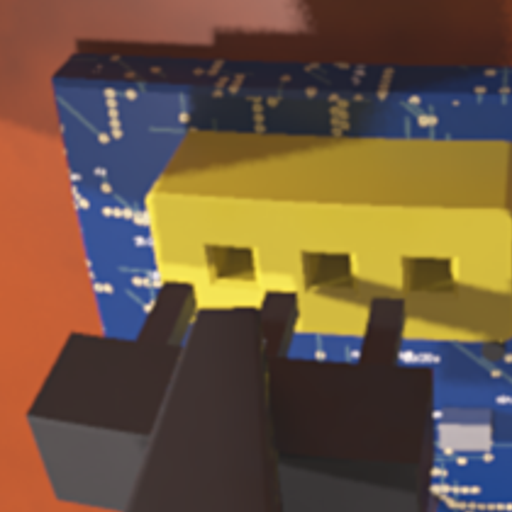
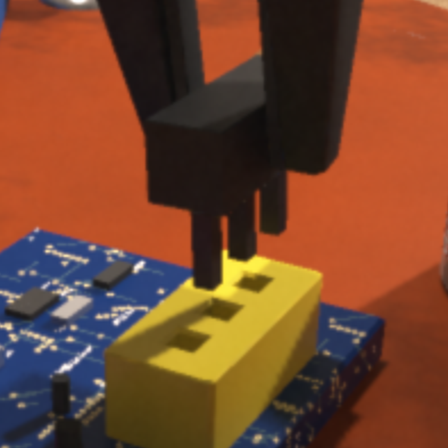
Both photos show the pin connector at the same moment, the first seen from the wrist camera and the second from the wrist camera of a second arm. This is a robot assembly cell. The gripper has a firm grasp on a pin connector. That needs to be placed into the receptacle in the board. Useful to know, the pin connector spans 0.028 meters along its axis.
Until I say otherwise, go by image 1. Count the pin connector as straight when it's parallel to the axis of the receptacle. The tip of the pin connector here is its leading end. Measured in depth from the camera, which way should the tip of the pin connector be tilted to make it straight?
Away from the camera
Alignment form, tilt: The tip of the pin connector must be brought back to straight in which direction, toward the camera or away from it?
The tip must be brought back 3° away from the camera.
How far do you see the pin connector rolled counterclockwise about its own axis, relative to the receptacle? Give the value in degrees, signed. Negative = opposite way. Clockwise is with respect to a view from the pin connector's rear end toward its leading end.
-1
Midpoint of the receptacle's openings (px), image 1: [330, 273]
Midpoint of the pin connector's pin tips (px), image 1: [282, 302]
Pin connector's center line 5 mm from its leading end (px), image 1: [273, 331]
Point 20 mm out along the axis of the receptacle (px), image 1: [296, 383]
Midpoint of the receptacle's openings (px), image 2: [219, 309]
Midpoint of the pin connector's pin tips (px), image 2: [242, 256]
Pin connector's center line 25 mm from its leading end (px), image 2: [240, 110]
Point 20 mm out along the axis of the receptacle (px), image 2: [222, 198]
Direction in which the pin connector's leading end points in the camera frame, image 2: [0.01, 0.84, 0.54]
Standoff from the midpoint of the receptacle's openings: 8.8 mm
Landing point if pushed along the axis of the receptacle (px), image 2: [240, 303]
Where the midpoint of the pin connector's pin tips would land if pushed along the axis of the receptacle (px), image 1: [298, 258]
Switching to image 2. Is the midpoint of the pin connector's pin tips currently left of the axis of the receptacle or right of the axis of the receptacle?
Right
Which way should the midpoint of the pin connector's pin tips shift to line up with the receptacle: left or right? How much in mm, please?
Left, 3.5 mm
